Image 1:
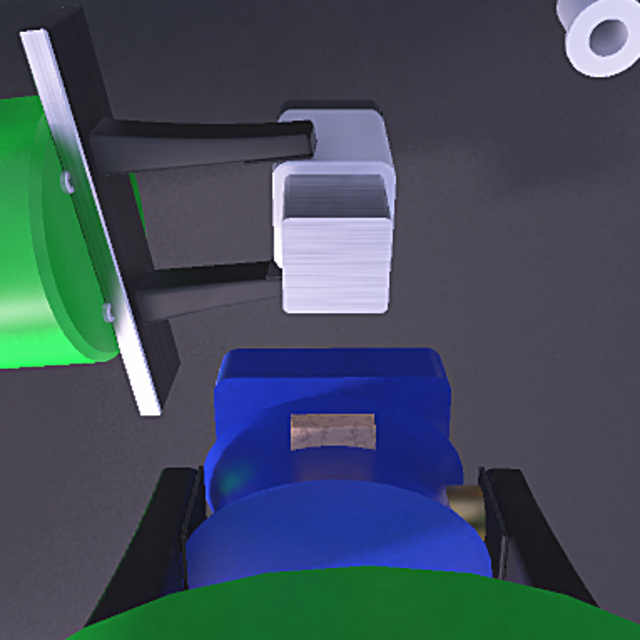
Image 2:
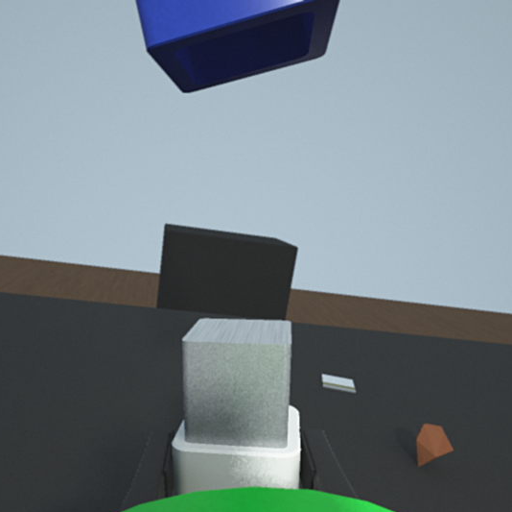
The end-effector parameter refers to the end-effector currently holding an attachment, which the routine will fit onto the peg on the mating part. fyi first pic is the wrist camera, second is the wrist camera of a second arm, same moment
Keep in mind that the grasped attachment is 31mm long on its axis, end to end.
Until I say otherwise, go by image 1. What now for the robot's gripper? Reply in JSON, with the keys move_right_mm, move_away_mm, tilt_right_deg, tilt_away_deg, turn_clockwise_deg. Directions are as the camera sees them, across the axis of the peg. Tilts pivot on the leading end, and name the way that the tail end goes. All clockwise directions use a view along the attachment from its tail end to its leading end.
{"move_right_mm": 2.0, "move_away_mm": -0.9, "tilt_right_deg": 0, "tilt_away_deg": 12, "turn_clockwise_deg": 1}
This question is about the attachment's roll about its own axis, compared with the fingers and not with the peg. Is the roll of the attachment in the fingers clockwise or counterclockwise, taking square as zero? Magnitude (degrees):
Counterclockwise, 0.7°
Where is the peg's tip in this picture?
(336, 267)
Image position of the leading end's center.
(332, 444)
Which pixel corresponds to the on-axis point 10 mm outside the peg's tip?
(337, 291)
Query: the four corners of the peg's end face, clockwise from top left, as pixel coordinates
(281, 218), (392, 218), (387, 313), (283, 313)
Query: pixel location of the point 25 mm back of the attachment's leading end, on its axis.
(333, 544)
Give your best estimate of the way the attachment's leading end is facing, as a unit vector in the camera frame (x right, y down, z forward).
[0.00, -0.35, 0.93]
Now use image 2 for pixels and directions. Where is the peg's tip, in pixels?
(240, 330)
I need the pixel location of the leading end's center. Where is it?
(247, 53)
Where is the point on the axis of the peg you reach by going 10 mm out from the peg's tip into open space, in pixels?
(240, 285)
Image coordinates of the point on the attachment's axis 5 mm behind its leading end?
(242, 24)
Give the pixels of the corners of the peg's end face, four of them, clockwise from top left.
(200, 318), (291, 320), (291, 344), (180, 341)
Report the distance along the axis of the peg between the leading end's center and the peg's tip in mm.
54.0 mm
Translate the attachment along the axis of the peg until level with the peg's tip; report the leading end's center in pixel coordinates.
(244, 332)
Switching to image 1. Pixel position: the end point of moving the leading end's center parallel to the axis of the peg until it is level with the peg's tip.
(326, 271)
